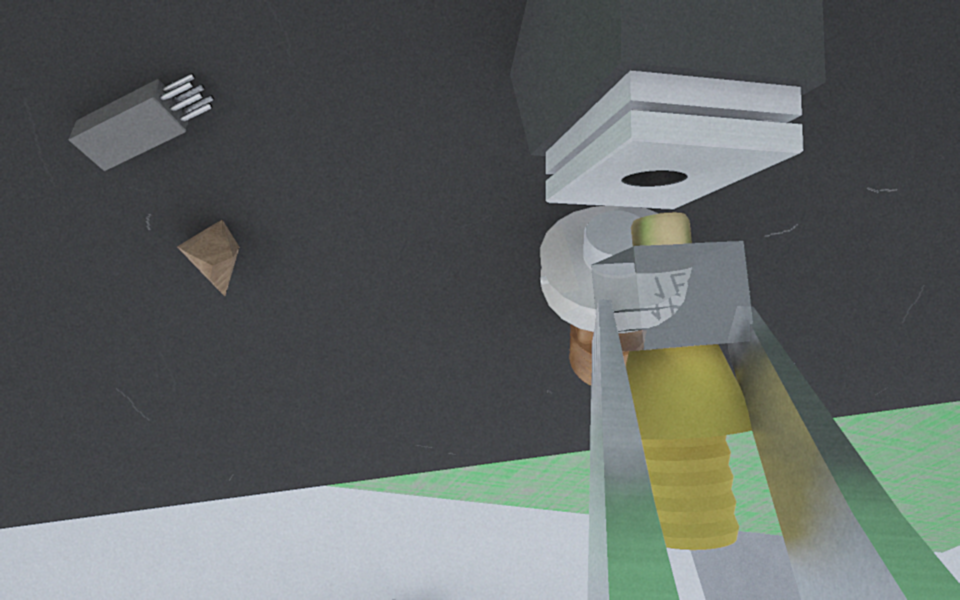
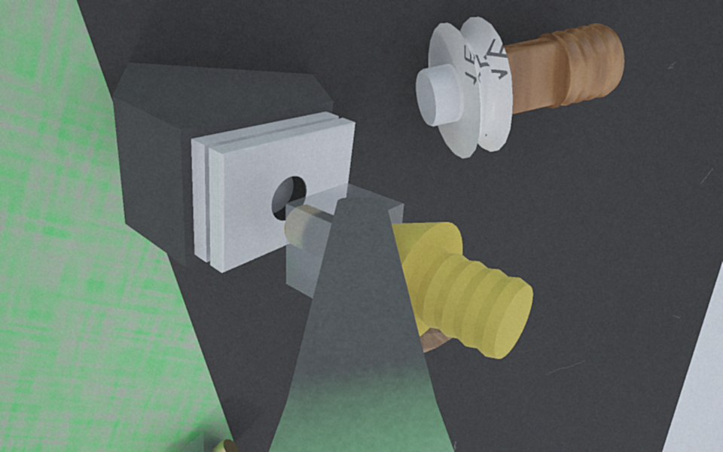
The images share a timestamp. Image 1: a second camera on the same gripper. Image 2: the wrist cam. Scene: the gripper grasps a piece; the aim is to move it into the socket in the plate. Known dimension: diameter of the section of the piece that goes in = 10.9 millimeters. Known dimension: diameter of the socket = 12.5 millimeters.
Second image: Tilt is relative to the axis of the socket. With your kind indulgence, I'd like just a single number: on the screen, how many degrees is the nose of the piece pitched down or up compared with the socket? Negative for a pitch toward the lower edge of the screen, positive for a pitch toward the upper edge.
-3°
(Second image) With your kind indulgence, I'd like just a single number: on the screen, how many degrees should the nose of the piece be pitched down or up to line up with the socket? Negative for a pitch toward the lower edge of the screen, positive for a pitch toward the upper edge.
+3°
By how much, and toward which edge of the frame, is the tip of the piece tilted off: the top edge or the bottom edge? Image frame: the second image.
3° toward the bottom edge
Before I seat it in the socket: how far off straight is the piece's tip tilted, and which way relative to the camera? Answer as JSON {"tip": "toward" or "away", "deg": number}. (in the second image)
{"tip": "away", "deg": 4}
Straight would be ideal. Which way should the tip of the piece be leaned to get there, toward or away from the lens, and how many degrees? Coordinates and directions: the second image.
Toward the lens, 4°
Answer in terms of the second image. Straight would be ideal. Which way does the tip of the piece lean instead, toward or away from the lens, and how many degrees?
Away from the lens, 4°
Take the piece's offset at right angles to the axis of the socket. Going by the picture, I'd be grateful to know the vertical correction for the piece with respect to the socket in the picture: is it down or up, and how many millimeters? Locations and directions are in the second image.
Up, 4.7 mm
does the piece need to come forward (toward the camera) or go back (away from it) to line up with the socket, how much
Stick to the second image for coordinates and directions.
back, 3.4 mm
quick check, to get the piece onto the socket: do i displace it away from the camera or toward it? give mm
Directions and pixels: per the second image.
away from the camera, 3.4 mm
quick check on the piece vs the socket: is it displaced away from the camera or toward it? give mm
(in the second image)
toward the camera, 3.4 mm
